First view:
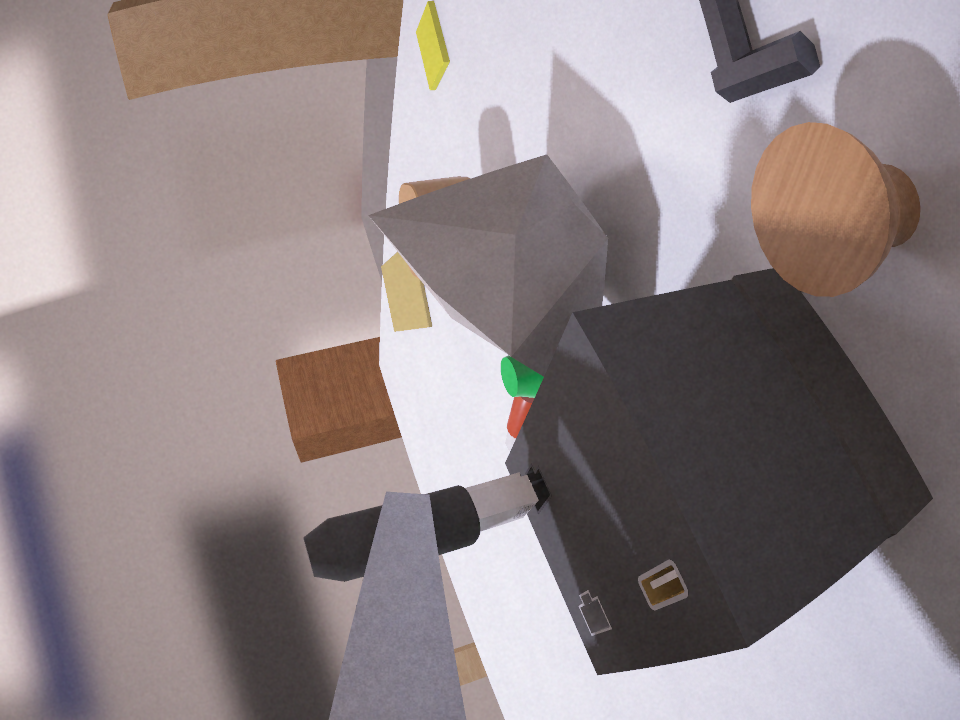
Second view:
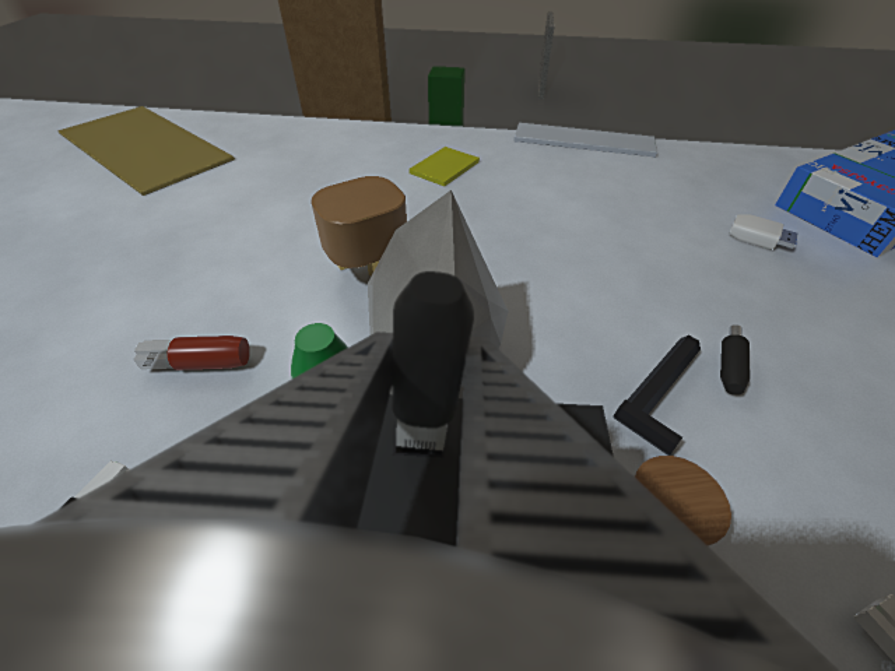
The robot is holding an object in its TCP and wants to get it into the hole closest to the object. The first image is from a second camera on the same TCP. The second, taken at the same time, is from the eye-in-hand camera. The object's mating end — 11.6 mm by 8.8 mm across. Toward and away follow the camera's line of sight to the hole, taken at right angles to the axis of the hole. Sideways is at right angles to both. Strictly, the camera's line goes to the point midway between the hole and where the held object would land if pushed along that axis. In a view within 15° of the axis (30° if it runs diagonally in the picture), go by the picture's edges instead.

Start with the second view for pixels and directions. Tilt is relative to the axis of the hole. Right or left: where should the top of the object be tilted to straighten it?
left

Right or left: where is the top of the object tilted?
right

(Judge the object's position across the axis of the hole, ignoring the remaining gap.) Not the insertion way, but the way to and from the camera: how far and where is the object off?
1 mm too close to the camera

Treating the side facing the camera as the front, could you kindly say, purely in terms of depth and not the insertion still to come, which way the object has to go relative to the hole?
Toward the back

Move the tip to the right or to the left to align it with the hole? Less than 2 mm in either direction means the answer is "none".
none

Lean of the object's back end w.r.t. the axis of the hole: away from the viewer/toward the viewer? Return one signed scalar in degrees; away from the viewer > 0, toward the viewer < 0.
-1
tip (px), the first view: (525, 496)
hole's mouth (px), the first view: (538, 490)
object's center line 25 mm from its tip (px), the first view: (425, 526)
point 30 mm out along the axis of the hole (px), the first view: (417, 529)
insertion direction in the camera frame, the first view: [0.92, -0.22, 0.32]
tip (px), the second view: (421, 436)
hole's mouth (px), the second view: (419, 441)
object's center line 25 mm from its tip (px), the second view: (427, 377)
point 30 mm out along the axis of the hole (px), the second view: (414, 369)
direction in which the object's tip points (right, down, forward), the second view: [-0.10, 0.69, 0.72]
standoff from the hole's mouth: 4 mm
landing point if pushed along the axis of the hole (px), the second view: (421, 443)
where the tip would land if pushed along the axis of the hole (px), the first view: (539, 492)
